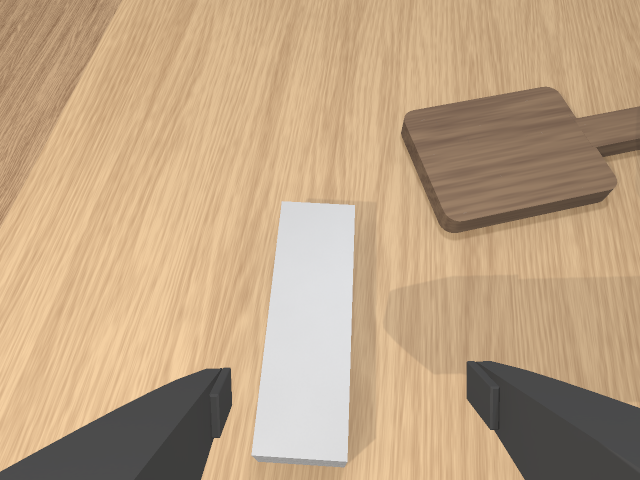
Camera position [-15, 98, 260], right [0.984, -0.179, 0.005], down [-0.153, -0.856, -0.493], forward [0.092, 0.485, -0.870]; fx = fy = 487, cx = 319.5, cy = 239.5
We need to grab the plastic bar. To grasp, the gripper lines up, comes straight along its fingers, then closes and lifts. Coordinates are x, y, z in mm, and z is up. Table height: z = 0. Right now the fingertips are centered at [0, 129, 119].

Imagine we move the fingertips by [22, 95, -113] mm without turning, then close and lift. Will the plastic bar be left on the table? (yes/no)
yes

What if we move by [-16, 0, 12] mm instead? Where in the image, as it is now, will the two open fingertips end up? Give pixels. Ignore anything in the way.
[164, 385] and [421, 378]

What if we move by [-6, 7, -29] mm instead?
[226, 387] and [420, 382]

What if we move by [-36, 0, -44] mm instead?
[148, 433] and [336, 427]

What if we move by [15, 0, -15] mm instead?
[286, 388] and [497, 383]
